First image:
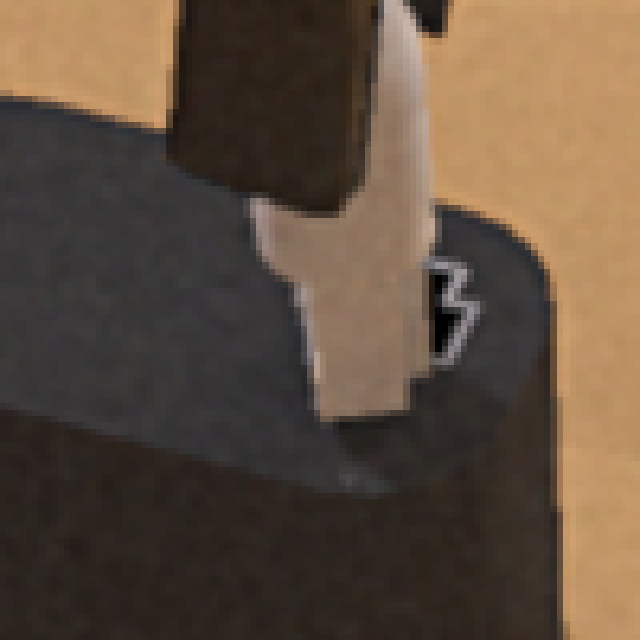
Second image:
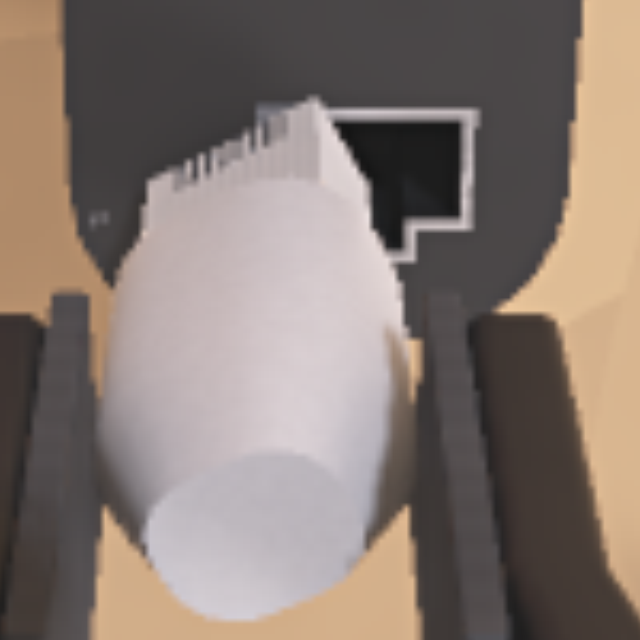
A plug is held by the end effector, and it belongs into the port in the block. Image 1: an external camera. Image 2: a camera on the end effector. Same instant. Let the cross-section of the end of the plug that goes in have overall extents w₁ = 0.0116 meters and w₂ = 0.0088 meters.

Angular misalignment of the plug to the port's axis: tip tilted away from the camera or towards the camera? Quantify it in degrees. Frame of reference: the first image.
0°

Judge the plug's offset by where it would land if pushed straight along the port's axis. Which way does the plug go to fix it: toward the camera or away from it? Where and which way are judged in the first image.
Away from the camera, 6.2 mm.

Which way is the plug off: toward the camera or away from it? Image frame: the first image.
Toward the camera, 6.2 mm.

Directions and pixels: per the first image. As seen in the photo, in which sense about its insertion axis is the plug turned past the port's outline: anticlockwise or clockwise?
anticlockwise
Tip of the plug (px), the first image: (353, 360)
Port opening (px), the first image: (385, 315)
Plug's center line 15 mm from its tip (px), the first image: (343, 220)
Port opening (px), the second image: (365, 169)
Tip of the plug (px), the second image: (257, 181)
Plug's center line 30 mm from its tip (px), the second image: (255, 444)
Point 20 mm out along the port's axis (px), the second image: (384, 327)
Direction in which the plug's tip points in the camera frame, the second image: [0.00, -0.51, 0.86]
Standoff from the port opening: 1.7 mm
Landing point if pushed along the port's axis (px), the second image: (257, 170)
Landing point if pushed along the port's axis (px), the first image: (354, 376)
